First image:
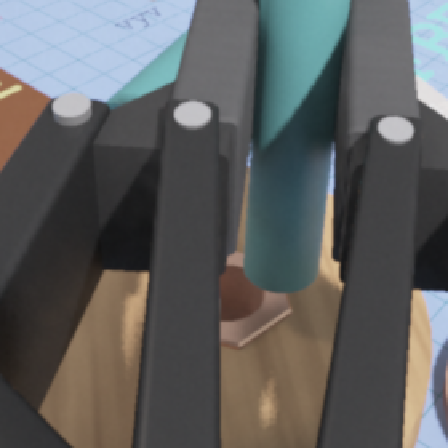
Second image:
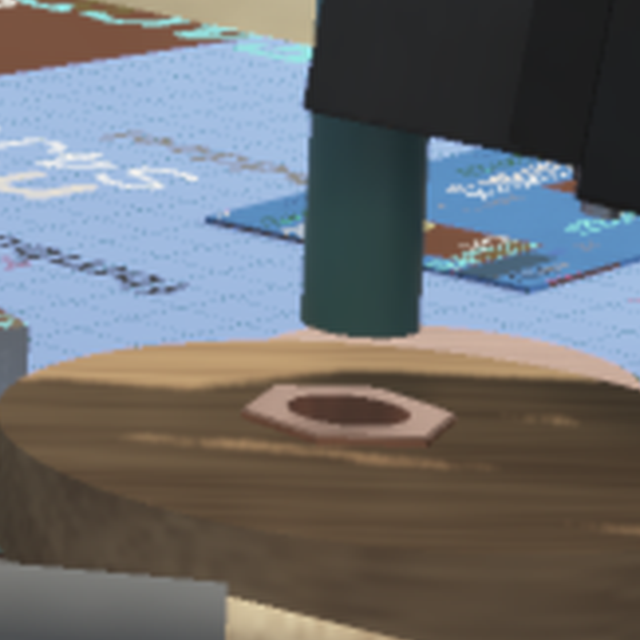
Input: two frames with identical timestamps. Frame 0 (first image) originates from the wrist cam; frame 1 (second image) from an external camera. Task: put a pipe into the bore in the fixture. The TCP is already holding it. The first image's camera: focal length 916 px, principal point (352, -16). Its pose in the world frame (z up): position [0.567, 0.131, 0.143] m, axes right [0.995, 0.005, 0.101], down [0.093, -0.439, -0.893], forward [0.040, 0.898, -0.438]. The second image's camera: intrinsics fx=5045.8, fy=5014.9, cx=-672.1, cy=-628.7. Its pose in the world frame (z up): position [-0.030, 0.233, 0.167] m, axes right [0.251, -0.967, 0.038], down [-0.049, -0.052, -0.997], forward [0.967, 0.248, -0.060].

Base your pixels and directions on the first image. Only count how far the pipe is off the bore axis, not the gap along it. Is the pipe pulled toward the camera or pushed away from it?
pulled
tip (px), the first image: (281, 265)
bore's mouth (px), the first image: (227, 292)
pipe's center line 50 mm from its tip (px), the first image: (303, 22)
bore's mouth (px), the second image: (348, 410)
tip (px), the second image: (359, 323)
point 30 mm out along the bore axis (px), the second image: (361, 154)
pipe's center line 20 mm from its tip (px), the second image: (368, 156)
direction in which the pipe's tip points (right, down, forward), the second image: [-0.04, 1.00, 0.06]
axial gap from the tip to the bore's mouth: 7.9 mm
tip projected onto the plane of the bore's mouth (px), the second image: (356, 390)
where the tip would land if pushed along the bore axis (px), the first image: (278, 297)
